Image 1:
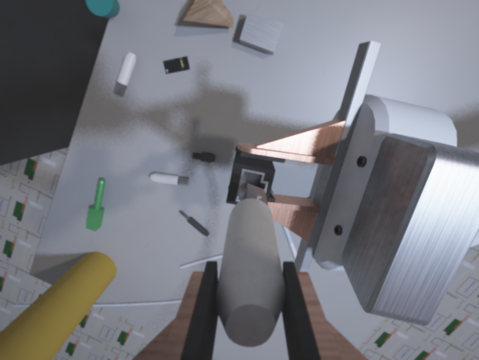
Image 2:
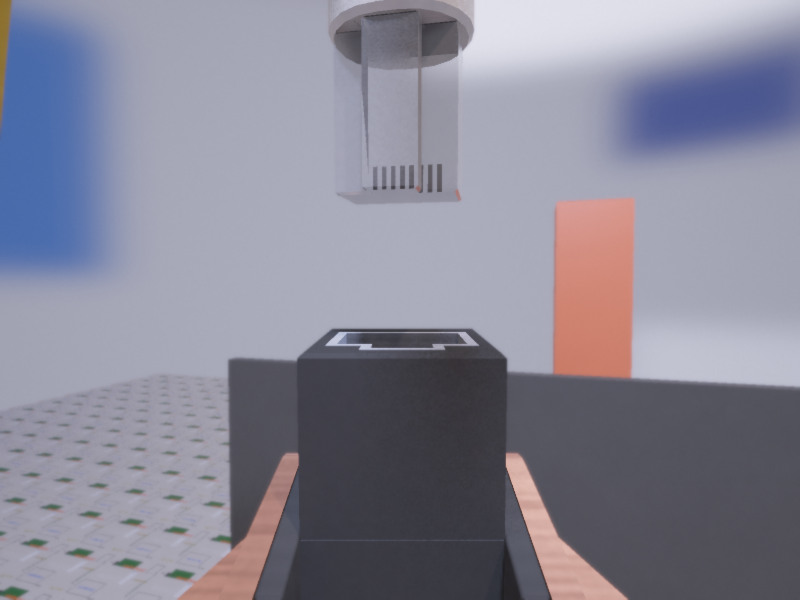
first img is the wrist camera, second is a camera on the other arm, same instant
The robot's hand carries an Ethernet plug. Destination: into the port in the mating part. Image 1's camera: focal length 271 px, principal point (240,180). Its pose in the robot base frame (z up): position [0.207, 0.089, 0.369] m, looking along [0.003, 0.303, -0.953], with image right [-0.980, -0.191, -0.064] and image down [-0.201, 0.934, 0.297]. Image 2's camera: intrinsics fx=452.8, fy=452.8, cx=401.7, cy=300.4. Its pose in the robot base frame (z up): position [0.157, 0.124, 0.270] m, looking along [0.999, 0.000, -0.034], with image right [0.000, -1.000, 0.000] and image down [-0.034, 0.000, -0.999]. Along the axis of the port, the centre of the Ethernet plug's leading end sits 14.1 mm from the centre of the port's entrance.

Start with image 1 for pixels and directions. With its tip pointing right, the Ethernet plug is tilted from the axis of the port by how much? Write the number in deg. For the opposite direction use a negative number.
0

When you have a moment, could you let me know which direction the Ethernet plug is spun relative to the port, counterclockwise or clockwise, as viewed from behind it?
Clockwise
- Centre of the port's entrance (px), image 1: (250,187)
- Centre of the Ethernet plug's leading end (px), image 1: (250,200)
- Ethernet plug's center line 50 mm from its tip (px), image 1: (250,305)
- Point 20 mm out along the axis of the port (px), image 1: (250,207)
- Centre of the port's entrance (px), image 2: (402,338)
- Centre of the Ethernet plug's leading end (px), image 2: (401,198)
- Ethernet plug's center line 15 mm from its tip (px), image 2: (401,43)
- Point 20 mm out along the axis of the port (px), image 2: (402,138)
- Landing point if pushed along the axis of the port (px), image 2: (401,338)
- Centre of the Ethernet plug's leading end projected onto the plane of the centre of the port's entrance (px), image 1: (250,187)
